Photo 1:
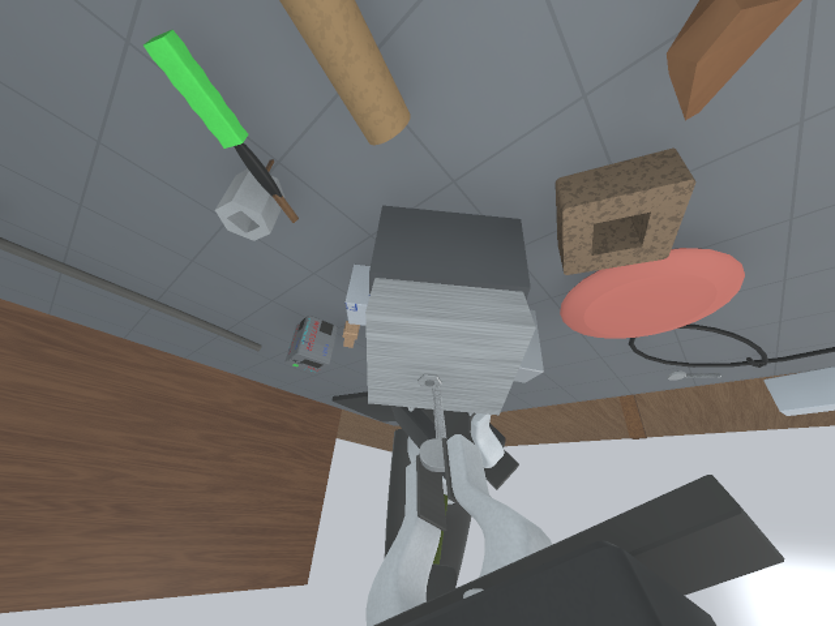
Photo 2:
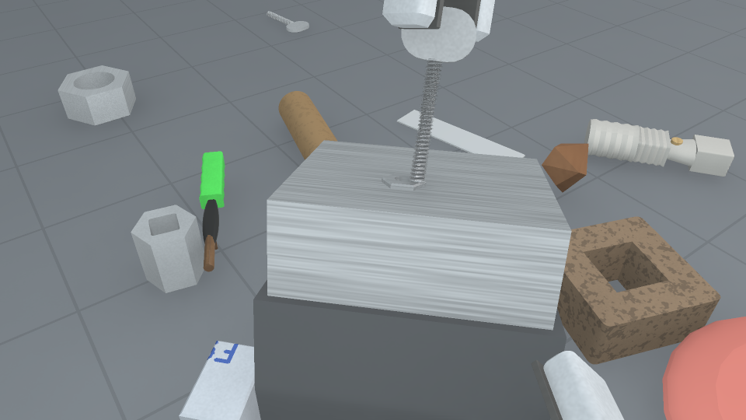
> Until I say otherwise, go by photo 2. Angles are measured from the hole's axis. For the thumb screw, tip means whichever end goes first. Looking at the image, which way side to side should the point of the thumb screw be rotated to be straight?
Right
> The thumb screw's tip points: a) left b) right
a
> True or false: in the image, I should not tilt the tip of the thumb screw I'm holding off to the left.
True
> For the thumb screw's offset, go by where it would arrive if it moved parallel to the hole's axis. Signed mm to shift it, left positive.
3.1 mm
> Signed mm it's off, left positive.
-3.1 mm
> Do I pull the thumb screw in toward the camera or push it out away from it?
Push it out away from the camera, 2.9 mm.
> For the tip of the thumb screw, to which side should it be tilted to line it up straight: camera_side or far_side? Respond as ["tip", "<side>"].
["tip", "far_side"]
